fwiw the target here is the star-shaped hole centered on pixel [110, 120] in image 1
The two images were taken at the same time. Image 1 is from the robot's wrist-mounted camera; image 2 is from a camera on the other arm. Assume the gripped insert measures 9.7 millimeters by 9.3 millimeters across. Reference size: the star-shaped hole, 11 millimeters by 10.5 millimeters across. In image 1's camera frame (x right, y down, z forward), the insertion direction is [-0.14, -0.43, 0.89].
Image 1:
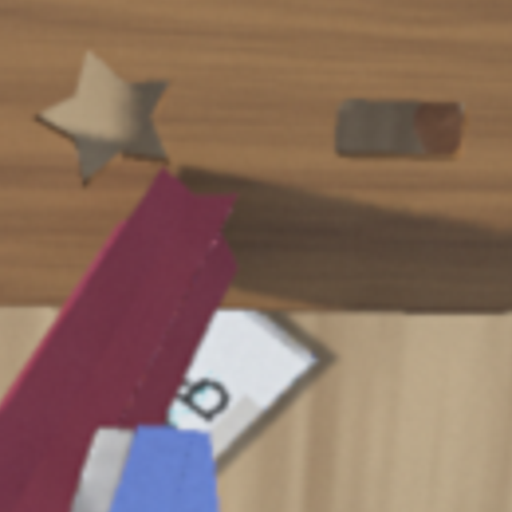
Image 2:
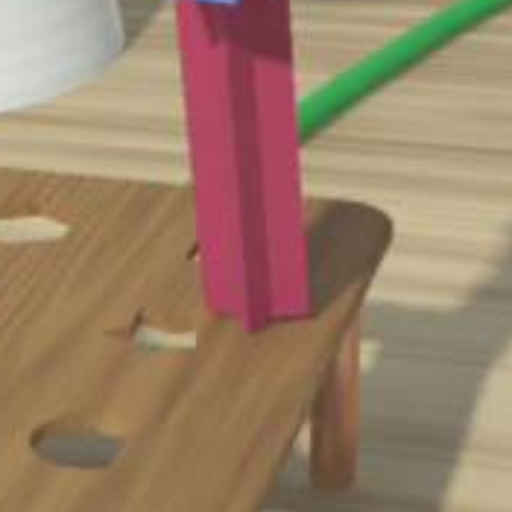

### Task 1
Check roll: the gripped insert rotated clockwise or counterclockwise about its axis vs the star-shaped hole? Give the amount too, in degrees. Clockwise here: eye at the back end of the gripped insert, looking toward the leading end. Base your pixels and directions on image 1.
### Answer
3.9° counterclockwise
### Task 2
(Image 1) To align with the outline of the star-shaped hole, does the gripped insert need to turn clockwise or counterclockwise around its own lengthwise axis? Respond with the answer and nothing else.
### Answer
clockwise
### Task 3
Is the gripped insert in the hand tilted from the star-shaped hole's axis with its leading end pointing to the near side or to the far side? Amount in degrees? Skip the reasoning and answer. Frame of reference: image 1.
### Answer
3.0° to the far side
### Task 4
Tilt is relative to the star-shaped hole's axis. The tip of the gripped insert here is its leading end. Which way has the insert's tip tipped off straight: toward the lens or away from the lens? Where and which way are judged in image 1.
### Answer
Away from the lens, by 3.0°.
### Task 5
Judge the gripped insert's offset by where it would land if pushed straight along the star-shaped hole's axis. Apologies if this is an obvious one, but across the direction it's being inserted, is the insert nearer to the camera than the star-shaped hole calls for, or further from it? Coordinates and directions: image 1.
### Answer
further
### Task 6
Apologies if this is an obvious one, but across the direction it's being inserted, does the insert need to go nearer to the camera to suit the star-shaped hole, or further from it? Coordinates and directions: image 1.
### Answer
nearer
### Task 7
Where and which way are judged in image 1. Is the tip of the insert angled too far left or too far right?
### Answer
Too far right
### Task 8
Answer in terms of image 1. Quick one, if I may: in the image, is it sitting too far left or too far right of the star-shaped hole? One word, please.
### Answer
right
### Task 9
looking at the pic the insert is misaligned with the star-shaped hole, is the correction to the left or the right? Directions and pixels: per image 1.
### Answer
to the left
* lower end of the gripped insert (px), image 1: [185, 226]
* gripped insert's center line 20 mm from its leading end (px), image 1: [121, 337]
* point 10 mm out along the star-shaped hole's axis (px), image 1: [113, 171]
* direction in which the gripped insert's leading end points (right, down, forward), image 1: [0.13, -0.39, 0.91]
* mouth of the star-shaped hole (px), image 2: [160, 332]
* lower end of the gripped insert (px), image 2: [259, 302]
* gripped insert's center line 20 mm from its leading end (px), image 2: [245, 125]
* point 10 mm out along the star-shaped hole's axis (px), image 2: [160, 231]
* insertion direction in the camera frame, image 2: [0.02, 0.92, 0.40]
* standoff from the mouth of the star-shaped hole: 1 mm
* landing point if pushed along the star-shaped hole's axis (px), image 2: [258, 316]
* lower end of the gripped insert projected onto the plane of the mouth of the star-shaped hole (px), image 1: [184, 219]
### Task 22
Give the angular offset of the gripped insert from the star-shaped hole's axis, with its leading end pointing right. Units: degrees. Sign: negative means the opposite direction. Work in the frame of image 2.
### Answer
4.6
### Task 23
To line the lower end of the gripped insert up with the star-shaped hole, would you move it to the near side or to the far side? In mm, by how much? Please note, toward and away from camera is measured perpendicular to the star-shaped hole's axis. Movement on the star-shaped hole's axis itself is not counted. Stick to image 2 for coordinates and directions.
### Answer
4 mm to the near side
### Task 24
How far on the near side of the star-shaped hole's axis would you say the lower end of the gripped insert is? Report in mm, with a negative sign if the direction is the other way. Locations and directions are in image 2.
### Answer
-4
